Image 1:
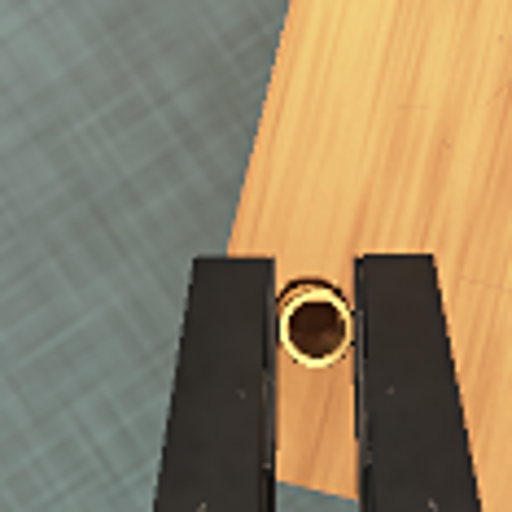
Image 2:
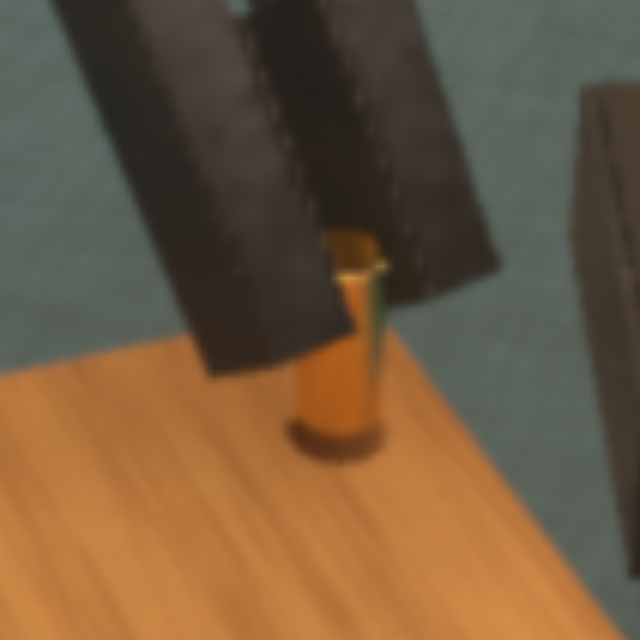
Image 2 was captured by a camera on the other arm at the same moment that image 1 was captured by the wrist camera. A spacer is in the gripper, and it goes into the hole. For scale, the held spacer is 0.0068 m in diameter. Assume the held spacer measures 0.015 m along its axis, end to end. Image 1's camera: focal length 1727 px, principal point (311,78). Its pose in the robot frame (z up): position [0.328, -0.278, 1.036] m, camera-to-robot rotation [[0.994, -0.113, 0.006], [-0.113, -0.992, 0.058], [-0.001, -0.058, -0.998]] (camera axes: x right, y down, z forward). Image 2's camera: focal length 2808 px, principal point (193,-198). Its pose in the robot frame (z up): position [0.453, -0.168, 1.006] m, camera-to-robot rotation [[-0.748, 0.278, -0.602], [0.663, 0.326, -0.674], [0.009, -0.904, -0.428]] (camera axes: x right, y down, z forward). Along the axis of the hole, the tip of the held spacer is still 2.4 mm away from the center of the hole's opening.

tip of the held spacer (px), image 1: (310,321)
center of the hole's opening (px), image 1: (310,317)
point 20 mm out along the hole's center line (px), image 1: (310,336)
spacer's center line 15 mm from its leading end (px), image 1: (316,328)
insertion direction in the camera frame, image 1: [0.00, 0.06, 1.00]
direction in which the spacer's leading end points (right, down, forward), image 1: [-0.03, 0.10, 0.99]
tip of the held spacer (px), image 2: (338,406)
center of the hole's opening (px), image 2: (338,431)
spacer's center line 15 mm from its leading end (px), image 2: (343,252)
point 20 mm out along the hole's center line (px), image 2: (346,217)
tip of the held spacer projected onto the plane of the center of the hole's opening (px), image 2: (337,430)
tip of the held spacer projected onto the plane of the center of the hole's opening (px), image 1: (310,319)
